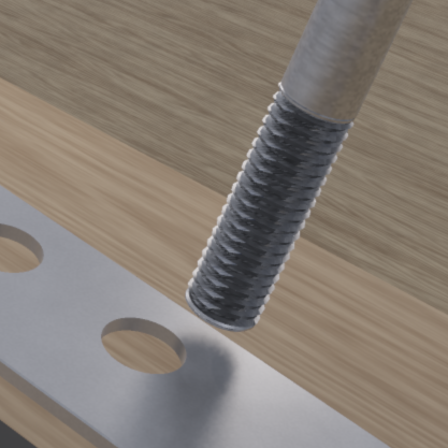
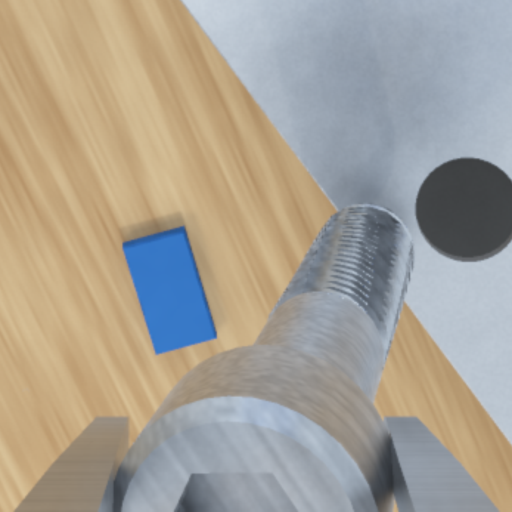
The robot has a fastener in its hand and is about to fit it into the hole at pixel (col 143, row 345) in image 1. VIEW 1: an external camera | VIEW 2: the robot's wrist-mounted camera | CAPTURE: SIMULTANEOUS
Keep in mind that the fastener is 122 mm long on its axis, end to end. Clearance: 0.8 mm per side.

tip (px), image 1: (220, 309)
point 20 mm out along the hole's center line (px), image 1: (165, 279)
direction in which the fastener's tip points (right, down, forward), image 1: [-0.36, 0.83, 0.43]
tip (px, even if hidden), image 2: (366, 250)
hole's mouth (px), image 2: (468, 209)
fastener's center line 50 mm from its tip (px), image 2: (331, 330)
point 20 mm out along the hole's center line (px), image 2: (475, 231)
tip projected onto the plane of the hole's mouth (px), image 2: (366, 242)
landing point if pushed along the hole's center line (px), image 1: (212, 329)

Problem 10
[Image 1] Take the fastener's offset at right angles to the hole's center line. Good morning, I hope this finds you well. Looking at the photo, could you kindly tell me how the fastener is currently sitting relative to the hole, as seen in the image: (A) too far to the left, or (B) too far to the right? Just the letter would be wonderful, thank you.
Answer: B

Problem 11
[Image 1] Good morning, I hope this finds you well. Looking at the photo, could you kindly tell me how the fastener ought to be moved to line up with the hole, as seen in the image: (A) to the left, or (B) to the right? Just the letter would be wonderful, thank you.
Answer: A

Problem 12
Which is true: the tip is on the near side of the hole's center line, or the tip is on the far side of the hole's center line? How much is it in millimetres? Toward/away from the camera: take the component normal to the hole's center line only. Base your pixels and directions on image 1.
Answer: far side, 16.0 mm

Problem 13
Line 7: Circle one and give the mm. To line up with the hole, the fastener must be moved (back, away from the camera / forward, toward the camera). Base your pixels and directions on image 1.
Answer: Forward, toward the camera, 16.0 mm

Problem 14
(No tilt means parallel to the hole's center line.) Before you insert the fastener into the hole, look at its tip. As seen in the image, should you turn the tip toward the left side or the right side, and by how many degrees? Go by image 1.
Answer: The right side, 5 degrees

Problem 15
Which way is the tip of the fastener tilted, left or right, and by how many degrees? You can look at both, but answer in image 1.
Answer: Left, 5 degrees

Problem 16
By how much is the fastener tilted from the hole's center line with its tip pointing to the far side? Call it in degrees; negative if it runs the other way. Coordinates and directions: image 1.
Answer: -5

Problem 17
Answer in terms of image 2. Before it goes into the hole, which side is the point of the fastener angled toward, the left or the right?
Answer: It's angled toward the right.
